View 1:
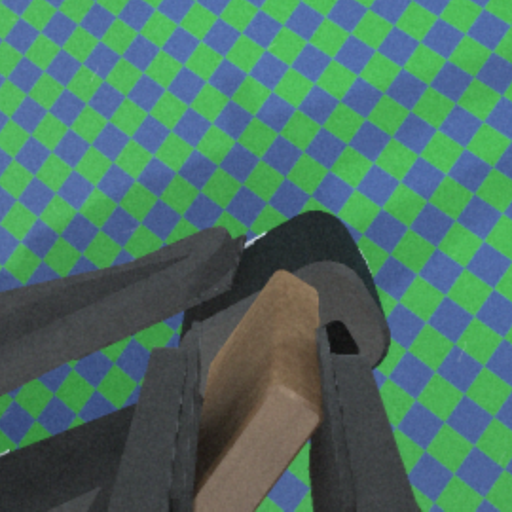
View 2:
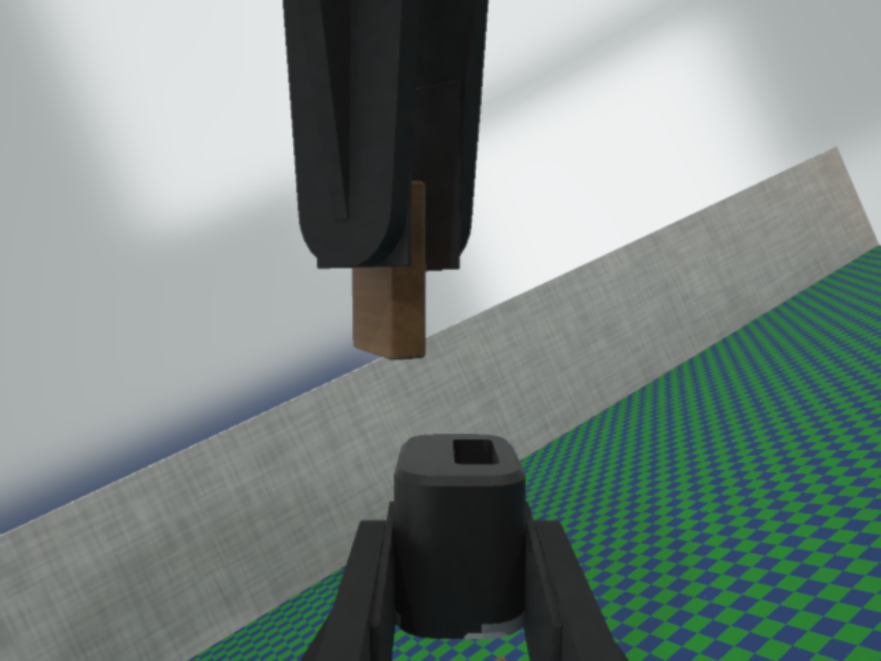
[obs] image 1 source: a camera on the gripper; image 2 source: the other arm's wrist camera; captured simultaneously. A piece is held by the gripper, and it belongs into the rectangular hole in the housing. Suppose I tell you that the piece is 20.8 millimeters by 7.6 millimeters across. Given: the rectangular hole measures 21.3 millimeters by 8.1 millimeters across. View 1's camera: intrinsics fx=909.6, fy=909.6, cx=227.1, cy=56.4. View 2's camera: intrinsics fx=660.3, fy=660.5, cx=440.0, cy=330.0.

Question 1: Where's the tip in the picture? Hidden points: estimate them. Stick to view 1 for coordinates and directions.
(263,330)

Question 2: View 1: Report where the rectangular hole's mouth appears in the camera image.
(298,363)

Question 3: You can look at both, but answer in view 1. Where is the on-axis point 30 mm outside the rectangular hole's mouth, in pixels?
(309,470)

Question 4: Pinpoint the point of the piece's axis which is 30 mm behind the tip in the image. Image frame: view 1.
(253,455)

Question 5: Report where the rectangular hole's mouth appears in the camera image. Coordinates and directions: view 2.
(474,450)

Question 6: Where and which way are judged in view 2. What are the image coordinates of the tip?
(387,352)

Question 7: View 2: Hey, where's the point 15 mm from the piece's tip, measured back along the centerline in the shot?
(386,275)

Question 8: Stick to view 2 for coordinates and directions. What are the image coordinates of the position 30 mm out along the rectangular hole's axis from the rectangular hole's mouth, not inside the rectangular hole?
(474,294)

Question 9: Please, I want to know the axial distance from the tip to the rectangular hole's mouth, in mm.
19 mm

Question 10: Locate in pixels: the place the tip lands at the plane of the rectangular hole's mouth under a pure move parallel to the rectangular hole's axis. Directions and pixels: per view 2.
(387,448)

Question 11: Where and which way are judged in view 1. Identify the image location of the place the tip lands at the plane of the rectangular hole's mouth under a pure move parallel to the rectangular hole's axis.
(261,279)

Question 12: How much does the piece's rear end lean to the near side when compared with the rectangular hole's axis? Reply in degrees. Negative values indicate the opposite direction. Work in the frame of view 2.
3

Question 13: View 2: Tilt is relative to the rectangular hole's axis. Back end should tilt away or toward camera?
away

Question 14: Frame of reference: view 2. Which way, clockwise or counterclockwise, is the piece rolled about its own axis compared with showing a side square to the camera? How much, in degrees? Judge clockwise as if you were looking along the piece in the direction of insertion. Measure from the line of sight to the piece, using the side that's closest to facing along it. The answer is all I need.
Counterclockwise, 23°

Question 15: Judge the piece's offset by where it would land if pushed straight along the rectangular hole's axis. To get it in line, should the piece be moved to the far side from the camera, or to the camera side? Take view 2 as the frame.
To the camera side, 3 mm.

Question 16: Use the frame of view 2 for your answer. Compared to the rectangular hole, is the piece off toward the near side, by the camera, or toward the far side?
Toward the far side, 3 mm.

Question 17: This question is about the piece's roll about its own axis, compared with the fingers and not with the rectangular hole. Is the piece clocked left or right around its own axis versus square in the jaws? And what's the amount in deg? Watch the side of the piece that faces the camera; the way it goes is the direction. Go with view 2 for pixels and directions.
Left, 30°

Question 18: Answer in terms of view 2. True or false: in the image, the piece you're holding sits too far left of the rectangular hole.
True

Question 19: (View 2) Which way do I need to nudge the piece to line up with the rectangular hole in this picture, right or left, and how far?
Right, 17 mm

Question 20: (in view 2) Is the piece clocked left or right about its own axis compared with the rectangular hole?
Right

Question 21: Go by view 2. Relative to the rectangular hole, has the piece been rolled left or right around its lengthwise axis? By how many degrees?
Right, 27°

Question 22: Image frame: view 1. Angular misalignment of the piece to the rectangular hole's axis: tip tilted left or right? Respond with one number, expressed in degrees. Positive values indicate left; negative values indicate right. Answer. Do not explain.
-3
